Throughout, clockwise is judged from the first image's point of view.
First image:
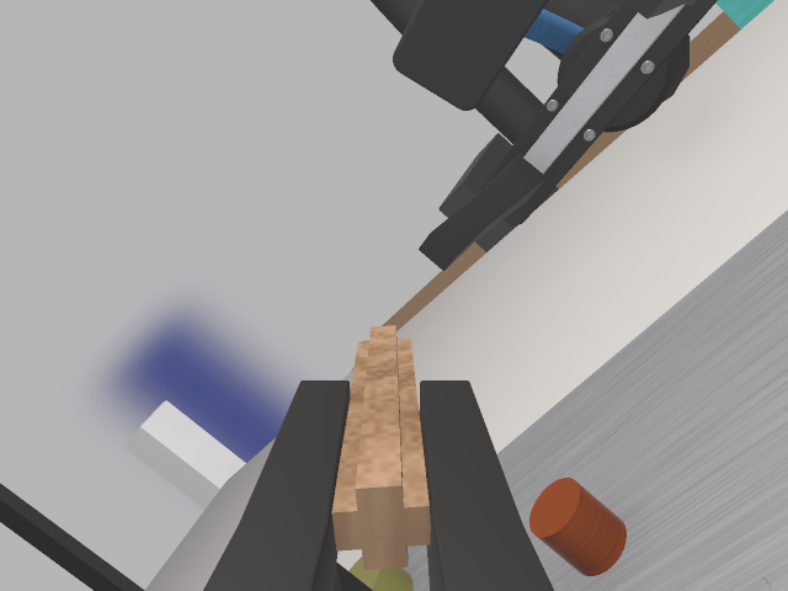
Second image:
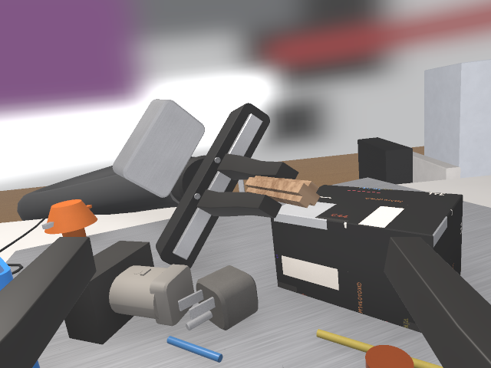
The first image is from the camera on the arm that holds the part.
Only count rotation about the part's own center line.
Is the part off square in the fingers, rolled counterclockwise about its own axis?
yes
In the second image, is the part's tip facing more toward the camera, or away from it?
toward
